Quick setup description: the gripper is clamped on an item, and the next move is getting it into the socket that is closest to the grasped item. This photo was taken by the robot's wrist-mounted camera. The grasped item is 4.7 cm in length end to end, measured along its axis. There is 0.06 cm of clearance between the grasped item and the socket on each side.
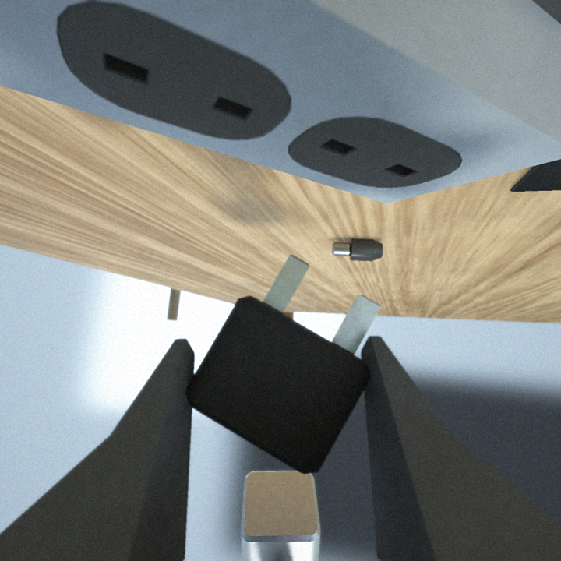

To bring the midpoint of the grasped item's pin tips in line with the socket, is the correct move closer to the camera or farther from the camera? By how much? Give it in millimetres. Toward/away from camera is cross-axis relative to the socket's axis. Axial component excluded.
1.9 mm closer

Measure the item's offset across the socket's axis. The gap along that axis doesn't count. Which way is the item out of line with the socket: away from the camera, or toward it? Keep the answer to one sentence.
It is out of line away from the camera.

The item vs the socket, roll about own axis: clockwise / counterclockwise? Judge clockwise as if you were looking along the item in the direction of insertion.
Counterclockwise

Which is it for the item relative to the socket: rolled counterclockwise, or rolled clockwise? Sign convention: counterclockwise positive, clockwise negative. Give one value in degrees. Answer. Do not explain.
26

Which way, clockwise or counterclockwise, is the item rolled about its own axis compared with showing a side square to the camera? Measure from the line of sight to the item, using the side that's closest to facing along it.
Clockwise

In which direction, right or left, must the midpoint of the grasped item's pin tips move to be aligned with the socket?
Right

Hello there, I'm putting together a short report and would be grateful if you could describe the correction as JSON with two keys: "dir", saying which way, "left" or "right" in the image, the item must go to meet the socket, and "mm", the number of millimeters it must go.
{"dir": "right", "mm": 5.9}

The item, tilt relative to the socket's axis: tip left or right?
Right
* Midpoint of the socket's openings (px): (371, 160)
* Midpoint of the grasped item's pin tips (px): (334, 279)
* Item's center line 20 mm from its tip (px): (298, 342)
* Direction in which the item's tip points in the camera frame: [0.50, -0.86, 0.05]
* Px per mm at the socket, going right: 3.8
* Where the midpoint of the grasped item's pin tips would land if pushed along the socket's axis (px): (349, 161)
